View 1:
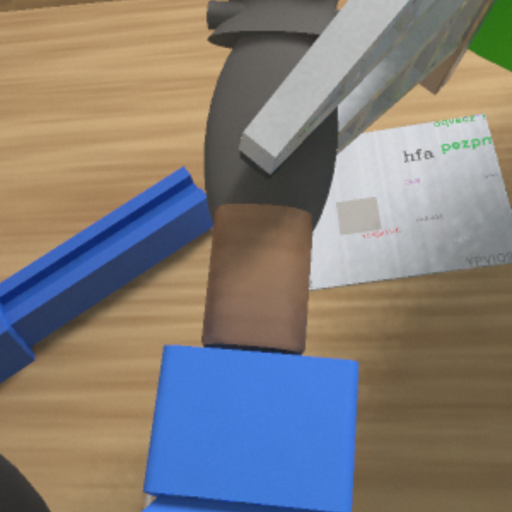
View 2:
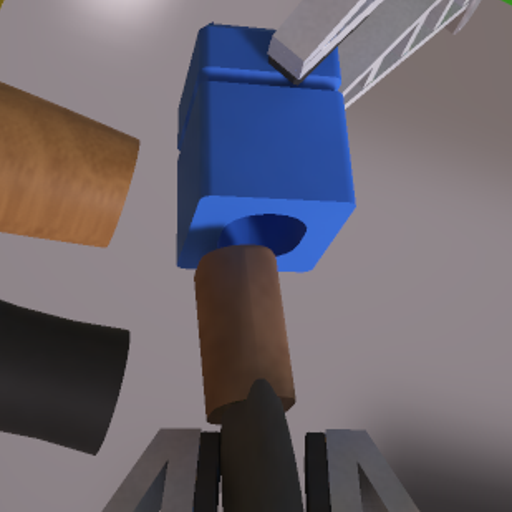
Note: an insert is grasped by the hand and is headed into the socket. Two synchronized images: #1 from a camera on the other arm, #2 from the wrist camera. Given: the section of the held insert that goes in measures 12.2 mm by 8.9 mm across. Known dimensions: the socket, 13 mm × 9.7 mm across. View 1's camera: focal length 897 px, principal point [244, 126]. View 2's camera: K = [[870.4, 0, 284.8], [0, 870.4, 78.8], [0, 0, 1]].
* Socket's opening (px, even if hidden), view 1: [265, 369]
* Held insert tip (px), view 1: [252, 350]
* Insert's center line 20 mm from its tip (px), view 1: [266, 185]
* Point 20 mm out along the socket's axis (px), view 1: [280, 201]
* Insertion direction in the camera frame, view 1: [-0.10, 0.89, -0.43]
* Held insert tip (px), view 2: [233, 264]
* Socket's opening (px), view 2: [261, 237]
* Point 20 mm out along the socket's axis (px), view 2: [270, 419]
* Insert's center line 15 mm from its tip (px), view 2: [249, 398]
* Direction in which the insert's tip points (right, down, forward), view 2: [-0.14, -0.84, 0.53]
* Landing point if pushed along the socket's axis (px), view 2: [233, 243]
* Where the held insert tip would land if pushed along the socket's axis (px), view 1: [250, 372]
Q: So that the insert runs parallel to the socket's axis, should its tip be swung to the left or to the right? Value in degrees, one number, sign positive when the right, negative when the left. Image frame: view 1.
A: -1
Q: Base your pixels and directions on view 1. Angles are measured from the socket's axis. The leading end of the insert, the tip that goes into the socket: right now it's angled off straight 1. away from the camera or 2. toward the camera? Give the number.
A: 1
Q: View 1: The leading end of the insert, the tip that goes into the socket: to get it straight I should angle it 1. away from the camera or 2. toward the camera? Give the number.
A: 2
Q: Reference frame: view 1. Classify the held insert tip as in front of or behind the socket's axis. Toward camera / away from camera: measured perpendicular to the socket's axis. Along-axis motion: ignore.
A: Behind
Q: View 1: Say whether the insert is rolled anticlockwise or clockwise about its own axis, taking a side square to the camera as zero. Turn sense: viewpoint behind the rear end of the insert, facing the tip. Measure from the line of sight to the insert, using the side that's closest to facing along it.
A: Clockwise
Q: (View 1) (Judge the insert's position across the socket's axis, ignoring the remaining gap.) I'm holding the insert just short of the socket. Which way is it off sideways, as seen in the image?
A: Left.
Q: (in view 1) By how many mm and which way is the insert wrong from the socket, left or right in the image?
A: 2 mm left
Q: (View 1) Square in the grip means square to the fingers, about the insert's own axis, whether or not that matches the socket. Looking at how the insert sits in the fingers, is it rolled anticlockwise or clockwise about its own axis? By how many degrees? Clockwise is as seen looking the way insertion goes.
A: 12° clockwise
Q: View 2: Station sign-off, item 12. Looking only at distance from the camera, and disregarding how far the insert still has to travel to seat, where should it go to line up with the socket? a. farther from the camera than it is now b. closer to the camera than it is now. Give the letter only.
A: b
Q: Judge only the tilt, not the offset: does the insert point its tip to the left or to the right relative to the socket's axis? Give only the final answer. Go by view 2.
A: Left
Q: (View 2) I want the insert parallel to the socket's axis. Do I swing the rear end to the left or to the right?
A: Left
